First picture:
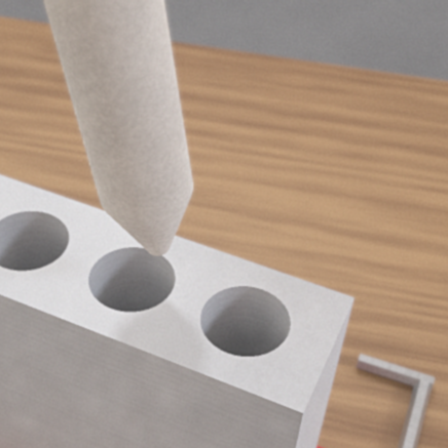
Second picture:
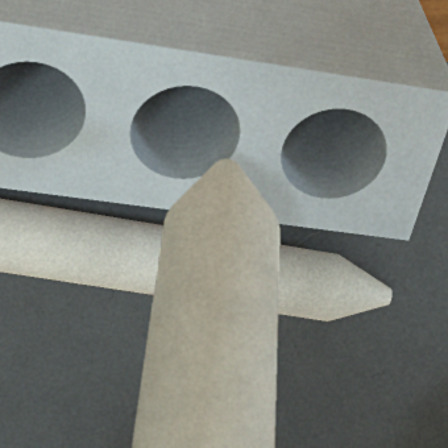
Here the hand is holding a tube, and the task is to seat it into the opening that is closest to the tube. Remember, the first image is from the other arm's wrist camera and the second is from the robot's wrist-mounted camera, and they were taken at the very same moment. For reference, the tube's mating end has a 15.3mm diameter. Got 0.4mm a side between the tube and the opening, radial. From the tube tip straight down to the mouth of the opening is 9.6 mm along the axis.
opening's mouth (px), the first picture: [132, 278]
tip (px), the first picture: [158, 247]
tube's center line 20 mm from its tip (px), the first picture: [139, 160]
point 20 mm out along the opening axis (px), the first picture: [127, 198]
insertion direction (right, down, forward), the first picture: [-0.02, 0.66, 0.75]
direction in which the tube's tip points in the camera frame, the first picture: [0.11, 0.64, 0.76]
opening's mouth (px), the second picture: [185, 133]
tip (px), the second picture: [226, 169]
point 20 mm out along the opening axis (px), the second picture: [193, 214]
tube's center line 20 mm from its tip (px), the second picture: [218, 263]
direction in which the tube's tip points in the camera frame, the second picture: [0.00, -0.53, 0.85]
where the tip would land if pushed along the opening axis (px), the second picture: [221, 132]
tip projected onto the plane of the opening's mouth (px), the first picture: [159, 284]
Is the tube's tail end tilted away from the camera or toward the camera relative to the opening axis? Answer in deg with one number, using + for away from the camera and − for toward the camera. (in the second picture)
2
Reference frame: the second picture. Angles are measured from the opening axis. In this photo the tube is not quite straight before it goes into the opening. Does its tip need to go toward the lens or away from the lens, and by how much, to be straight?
Away from the lens, 2°
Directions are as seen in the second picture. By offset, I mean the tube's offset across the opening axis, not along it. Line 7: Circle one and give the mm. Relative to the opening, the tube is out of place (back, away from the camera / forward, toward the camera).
Back, away from the camera, 0.7 mm
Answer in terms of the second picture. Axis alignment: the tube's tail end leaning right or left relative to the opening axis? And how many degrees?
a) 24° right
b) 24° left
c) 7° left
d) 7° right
c
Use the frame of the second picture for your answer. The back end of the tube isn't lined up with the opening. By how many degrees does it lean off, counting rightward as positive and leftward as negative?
-7°
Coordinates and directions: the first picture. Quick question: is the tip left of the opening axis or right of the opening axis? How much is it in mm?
right, 5.0 mm
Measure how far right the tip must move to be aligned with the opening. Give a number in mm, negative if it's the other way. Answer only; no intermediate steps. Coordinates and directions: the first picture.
-5.0
